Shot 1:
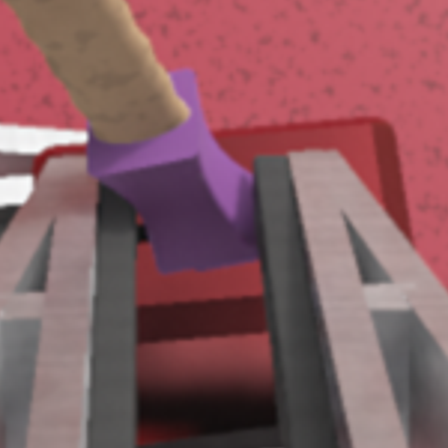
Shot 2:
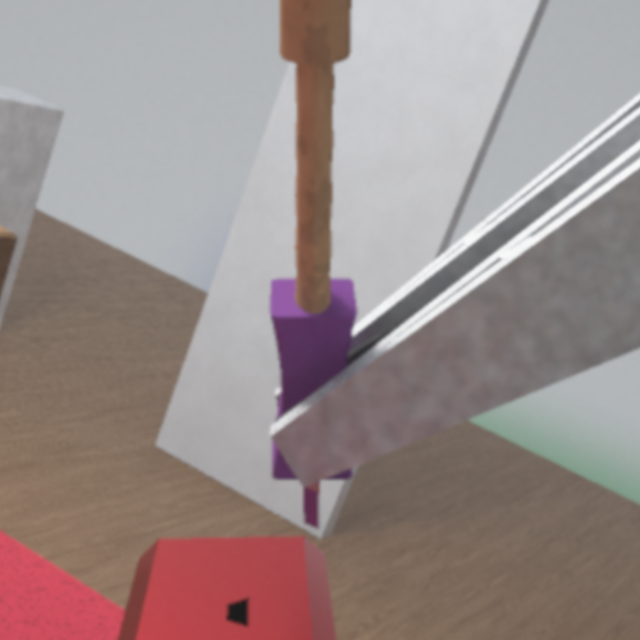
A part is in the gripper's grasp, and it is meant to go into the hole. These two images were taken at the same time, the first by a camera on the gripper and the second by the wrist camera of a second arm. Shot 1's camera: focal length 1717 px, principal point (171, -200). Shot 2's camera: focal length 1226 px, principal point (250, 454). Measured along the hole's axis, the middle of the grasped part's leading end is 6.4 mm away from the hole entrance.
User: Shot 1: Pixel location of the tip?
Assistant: (228, 258)
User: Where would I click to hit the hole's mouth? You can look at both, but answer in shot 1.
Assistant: (160, 231)
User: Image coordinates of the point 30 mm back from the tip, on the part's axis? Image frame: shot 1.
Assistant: (83, 31)
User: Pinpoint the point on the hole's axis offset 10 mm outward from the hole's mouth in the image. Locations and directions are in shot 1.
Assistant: (148, 162)
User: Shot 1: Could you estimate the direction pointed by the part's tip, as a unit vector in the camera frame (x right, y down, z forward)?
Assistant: [0.31, 0.63, 0.71]
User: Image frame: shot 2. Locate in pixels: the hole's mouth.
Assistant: (237, 612)
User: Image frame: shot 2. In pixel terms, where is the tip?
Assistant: (310, 514)
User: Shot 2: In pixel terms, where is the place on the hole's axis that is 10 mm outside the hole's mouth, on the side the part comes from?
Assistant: (234, 494)
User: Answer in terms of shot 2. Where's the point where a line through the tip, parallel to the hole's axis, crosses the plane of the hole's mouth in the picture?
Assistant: (311, 585)
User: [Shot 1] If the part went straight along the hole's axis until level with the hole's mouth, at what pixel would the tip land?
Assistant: (233, 301)
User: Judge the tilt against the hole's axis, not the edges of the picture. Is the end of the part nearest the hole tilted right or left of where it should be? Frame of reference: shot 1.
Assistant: right
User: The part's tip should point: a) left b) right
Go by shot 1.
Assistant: a
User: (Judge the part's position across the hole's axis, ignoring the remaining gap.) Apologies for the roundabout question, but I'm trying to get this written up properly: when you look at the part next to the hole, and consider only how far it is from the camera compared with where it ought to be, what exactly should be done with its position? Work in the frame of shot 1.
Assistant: Move it farther from the camera
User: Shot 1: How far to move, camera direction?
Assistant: 6 mm away from the camera.
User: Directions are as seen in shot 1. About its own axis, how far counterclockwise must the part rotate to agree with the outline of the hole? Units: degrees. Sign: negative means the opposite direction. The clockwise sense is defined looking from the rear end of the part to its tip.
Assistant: 1
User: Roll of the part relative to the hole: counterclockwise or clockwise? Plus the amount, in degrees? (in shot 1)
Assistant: Clockwise, 1°
